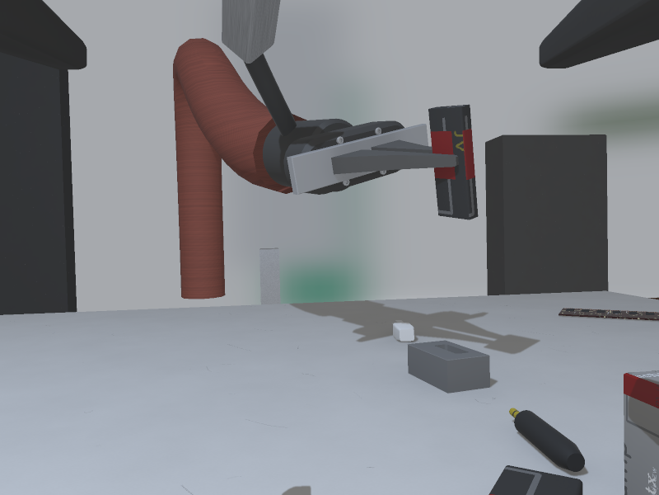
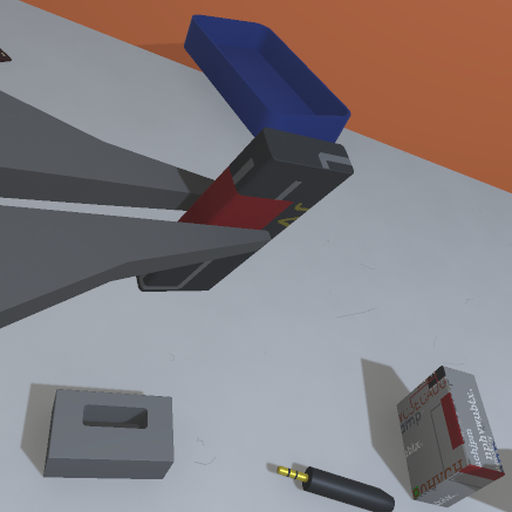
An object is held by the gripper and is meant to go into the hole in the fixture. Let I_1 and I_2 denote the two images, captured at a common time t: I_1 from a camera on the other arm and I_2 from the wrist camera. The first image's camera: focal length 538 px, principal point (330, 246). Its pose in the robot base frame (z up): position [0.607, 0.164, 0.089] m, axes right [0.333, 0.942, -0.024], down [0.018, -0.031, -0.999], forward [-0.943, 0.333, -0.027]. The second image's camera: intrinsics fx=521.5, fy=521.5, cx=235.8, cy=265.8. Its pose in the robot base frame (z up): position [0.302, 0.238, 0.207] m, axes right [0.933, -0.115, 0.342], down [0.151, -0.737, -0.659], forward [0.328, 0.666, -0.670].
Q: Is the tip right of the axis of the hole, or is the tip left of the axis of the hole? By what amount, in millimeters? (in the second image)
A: right, 1 mm
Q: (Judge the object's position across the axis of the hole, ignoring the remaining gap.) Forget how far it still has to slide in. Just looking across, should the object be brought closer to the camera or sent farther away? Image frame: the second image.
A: closer
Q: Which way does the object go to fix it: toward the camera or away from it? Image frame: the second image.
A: Toward the camera, 5 mm.
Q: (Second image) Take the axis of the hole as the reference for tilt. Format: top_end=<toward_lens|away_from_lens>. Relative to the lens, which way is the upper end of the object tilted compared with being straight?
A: top_end=toward_lens
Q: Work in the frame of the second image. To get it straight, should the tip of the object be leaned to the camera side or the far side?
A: Lean it 8.0° to the camera side.
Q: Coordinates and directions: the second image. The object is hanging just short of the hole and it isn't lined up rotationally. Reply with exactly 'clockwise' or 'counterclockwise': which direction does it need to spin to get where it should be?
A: clockwise
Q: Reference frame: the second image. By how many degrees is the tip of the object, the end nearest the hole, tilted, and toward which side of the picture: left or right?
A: 15.3° to the left
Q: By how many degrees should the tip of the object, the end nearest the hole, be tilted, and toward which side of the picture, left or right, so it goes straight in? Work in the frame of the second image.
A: 15.3° to the right
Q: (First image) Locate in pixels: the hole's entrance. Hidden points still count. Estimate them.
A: (451, 348)
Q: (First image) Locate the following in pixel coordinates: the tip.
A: (457, 215)
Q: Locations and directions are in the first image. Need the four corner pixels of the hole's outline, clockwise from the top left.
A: (433, 345), (446, 344), (469, 352), (456, 353)
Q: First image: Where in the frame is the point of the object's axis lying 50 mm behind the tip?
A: (450, 129)
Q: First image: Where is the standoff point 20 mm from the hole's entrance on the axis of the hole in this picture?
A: (450, 314)
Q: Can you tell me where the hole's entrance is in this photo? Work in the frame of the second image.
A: (116, 416)
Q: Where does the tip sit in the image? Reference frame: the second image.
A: (173, 278)
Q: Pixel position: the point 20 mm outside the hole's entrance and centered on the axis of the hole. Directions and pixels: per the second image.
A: (126, 390)
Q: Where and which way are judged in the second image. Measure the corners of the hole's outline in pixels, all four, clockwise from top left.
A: (84, 404), (147, 408), (147, 429), (82, 425)
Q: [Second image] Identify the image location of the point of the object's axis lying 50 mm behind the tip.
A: (275, 184)
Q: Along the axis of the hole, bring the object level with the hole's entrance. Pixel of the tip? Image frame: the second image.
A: (121, 406)
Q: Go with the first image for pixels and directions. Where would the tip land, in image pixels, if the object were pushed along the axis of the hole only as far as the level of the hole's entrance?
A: (460, 348)
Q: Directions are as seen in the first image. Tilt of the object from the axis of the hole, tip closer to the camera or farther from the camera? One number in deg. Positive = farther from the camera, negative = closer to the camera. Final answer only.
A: 16.9
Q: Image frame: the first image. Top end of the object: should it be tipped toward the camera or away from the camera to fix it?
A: away
